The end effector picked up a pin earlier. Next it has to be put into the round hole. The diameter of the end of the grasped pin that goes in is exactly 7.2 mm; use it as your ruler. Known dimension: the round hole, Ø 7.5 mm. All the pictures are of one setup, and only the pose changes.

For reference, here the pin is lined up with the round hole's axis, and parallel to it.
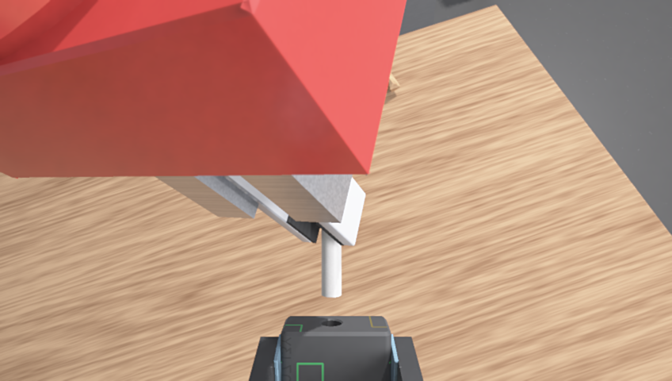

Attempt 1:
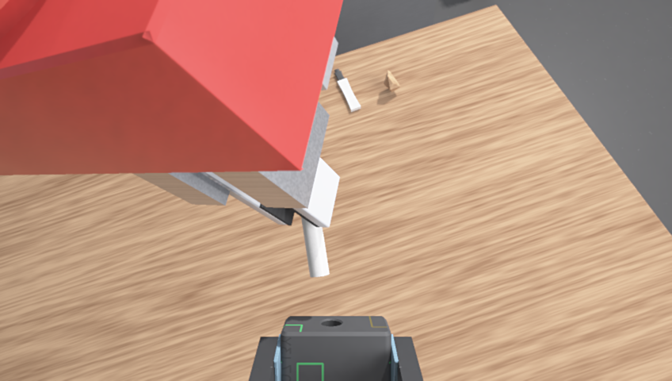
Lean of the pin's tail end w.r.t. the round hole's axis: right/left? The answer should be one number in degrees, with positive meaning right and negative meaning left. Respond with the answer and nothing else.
-8.8
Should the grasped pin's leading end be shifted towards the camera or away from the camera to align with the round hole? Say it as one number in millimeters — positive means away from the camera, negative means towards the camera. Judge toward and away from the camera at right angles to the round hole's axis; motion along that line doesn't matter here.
-3
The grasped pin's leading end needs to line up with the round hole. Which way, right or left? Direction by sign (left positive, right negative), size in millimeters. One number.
-4
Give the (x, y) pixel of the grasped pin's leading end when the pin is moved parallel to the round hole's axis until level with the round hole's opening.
(319, 319)
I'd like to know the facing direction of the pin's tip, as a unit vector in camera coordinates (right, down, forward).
[0.15, 0.99, -0.07]

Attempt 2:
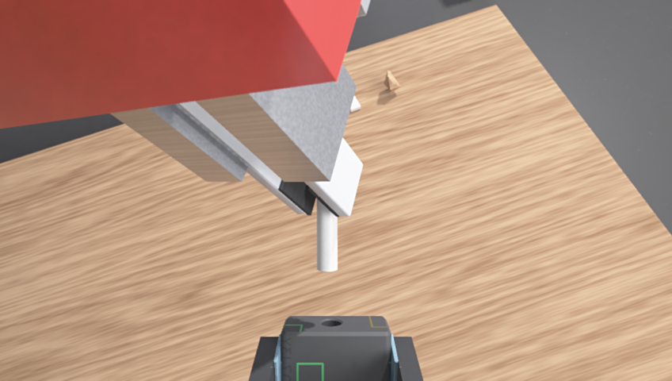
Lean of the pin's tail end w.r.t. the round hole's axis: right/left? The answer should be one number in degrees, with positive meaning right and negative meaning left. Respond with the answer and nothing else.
0.0
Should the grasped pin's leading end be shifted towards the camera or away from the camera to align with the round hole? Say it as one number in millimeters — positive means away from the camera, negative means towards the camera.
6
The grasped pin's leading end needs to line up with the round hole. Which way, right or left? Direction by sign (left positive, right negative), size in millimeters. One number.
-2
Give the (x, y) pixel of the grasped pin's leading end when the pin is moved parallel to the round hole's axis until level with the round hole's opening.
(327, 328)
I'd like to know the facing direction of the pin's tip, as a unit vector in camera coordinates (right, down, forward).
[0.00, 1.00, 0.02]

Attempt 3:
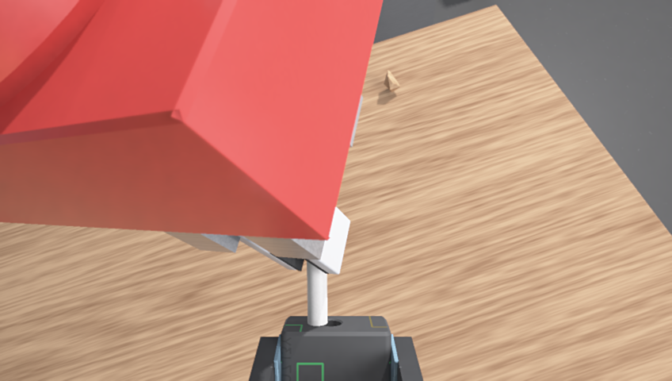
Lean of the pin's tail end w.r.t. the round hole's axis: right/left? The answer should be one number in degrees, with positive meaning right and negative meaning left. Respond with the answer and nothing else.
-0.9
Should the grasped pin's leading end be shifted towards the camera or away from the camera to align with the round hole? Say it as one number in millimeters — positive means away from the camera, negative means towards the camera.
1
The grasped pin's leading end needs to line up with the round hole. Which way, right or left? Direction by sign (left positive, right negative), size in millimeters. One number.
-5
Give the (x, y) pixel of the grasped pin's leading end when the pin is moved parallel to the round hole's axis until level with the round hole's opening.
(317, 323)
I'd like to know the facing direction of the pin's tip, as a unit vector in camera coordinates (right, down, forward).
[0.02, 1.00, 0.01]

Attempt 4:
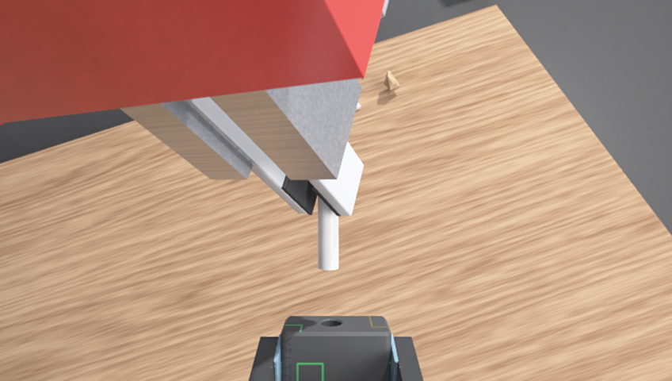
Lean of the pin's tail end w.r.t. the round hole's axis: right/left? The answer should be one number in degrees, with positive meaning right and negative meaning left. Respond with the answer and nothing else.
0.0
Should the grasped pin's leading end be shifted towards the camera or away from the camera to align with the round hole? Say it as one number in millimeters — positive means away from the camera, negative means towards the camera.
4
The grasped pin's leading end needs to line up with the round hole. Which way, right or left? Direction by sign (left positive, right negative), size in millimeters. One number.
-1
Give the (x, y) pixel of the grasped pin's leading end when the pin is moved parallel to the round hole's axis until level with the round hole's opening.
(328, 326)
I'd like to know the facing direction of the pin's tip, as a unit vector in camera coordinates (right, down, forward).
[0.00, 1.00, 0.02]

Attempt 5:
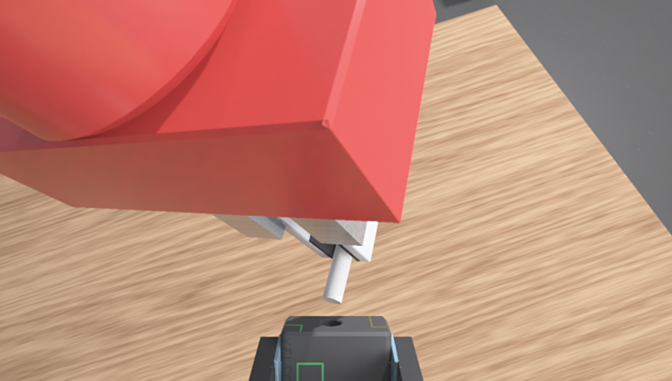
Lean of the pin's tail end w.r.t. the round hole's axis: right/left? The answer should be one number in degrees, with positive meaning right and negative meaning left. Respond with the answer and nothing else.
14.5
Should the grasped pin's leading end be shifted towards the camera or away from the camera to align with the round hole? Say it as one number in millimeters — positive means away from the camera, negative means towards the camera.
0
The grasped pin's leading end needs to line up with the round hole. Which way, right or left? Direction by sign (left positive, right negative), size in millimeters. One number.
0
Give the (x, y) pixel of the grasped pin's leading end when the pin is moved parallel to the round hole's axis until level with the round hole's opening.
(331, 322)
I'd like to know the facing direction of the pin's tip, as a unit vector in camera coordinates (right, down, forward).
[-0.24, 0.85, -0.47]

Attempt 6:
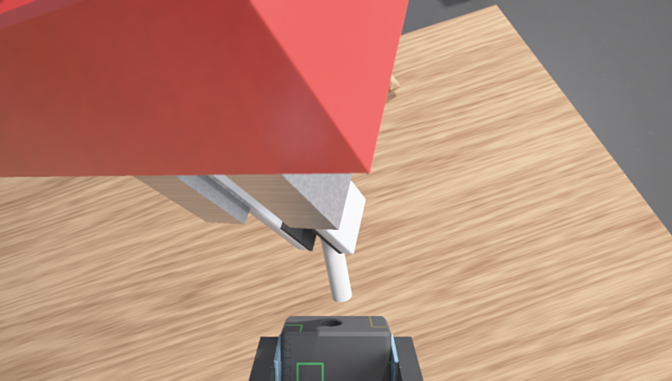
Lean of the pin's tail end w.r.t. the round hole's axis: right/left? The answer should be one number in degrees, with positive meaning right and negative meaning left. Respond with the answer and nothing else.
-9.4
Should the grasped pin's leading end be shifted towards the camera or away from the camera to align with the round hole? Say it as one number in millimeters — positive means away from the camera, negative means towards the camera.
0
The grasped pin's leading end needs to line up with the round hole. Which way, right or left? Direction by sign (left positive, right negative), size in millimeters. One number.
4
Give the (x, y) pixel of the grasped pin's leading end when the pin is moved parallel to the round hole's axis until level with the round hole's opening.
(341, 322)
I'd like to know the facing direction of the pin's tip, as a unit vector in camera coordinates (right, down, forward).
[0.16, 0.93, 0.34]

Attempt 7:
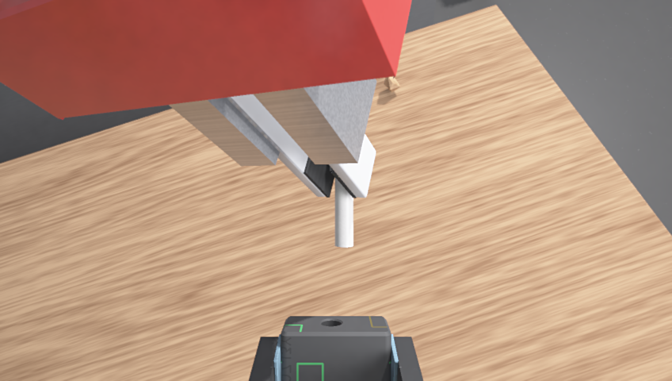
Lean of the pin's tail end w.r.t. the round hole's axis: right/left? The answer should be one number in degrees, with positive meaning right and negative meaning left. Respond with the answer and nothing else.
0.0
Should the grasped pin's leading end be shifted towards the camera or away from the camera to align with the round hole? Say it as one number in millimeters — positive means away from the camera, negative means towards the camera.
-10
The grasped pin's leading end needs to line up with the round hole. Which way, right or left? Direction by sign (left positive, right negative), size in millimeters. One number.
5
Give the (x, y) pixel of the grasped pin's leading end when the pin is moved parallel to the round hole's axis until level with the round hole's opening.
(343, 313)
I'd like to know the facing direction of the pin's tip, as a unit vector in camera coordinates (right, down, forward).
[0.00, 1.00, 0.02]
